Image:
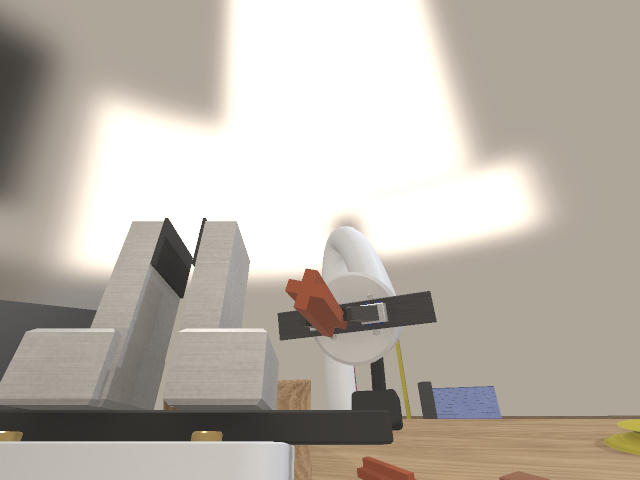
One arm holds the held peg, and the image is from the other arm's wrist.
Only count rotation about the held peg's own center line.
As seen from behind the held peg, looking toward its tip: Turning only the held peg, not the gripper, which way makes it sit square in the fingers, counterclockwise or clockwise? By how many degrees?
clockwise, 18°
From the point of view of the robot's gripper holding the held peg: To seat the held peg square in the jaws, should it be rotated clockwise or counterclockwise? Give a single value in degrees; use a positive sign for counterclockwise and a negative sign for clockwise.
-18
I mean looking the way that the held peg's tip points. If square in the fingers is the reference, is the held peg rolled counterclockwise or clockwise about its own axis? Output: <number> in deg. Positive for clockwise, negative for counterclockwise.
-18
